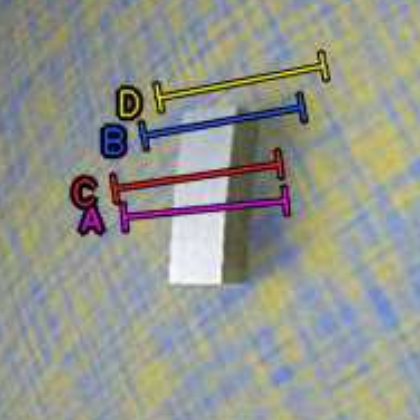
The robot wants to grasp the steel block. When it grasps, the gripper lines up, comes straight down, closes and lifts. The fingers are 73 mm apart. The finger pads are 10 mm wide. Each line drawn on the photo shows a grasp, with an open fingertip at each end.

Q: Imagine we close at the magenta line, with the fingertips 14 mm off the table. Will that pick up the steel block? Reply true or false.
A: true
